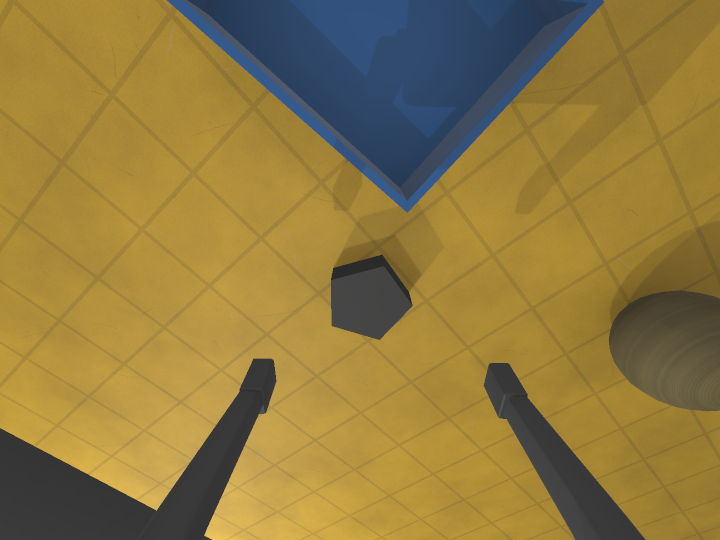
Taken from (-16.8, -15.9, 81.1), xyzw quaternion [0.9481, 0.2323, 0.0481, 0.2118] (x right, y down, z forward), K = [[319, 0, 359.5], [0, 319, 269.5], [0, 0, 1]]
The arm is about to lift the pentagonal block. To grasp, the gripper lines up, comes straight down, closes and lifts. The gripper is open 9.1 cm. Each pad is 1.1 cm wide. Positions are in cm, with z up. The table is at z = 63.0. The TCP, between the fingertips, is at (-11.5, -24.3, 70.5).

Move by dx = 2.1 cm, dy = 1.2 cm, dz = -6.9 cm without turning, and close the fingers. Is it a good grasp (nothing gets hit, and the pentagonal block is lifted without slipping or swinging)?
No.

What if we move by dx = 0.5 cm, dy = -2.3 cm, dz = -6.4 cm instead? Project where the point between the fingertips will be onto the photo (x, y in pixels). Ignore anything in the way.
(364, 328)

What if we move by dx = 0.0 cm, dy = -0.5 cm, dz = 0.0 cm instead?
(374, 380)

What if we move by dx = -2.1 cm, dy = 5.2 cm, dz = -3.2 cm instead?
(391, 226)

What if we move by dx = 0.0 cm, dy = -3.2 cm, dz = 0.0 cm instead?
(348, 418)

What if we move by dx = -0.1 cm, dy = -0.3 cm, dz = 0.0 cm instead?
(374, 377)

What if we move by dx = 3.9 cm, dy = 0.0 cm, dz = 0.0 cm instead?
(454, 402)

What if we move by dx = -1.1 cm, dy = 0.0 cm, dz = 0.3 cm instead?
(358, 367)

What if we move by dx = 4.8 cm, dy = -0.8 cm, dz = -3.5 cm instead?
(444, 369)
